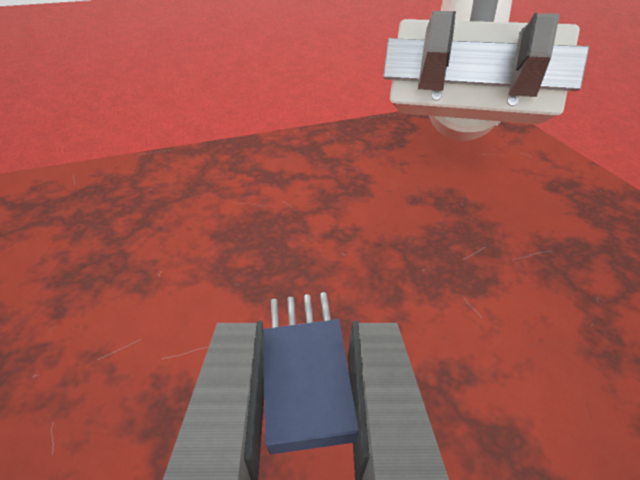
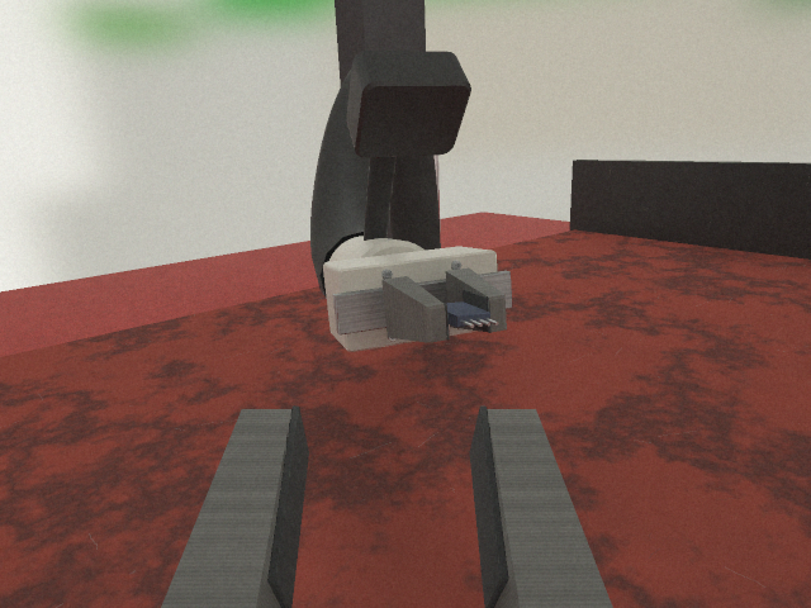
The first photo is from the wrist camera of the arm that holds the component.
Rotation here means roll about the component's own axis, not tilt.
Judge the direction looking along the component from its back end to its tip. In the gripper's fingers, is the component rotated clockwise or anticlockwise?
anticlockwise
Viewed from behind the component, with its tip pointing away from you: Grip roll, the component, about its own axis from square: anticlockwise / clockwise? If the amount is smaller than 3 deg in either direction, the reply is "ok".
anticlockwise
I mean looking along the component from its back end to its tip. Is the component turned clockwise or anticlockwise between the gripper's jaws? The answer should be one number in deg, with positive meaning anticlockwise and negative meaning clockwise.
+5
